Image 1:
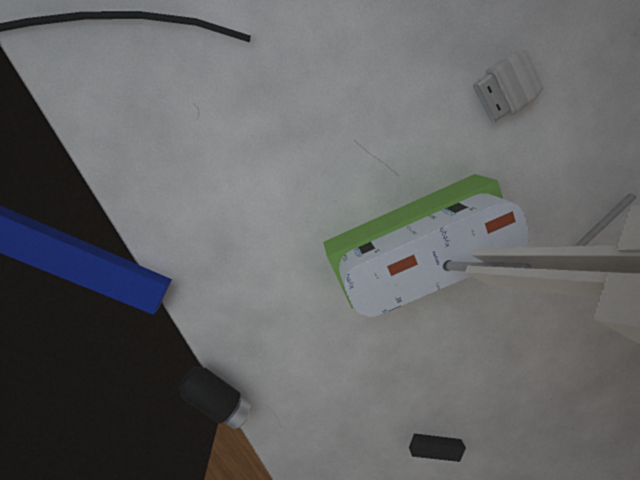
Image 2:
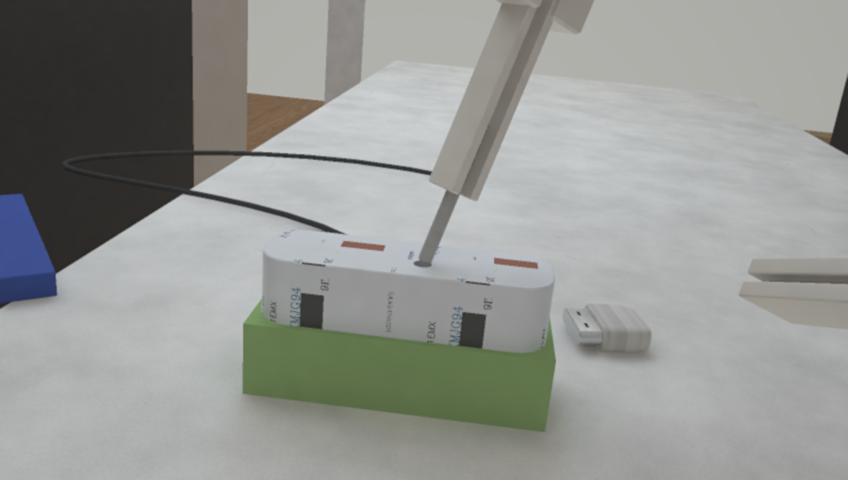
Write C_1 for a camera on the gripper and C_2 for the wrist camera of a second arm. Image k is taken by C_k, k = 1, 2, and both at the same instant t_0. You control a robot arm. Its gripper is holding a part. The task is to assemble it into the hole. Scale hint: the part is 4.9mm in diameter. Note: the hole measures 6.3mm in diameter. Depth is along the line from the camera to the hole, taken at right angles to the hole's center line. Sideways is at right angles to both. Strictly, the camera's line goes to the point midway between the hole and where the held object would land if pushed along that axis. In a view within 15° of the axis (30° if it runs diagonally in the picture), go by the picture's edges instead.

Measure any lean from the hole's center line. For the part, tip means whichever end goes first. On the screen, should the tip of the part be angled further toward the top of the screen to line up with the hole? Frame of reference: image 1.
Yes
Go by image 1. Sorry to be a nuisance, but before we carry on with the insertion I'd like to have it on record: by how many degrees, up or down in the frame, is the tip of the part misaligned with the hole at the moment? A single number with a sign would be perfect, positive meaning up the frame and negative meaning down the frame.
-21°
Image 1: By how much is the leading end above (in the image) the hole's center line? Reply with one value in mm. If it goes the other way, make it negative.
0.4
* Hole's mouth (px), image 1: (448, 265)
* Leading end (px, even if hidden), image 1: (449, 265)
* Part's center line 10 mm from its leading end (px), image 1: (461, 266)
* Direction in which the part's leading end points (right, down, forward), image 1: [-0.23, 0.04, 0.97]
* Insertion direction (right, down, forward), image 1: [-0.07, -0.31, 0.95]
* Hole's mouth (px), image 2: (422, 263)
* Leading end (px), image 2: (424, 261)
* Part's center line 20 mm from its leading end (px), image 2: (447, 206)
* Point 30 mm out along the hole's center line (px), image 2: (430, 177)
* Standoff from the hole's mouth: 0.8 mm
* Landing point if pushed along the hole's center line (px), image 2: (423, 264)
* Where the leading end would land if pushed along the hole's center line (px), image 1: (449, 265)
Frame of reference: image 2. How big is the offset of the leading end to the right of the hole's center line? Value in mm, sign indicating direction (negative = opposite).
0.4
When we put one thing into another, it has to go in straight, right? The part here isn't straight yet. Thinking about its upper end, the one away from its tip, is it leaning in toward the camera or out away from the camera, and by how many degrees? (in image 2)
Out away from the camera, 14 degrees.
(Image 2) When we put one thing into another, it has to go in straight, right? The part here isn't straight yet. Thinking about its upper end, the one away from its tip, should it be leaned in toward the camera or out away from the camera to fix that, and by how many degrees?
In toward the camera, 14 degrees.
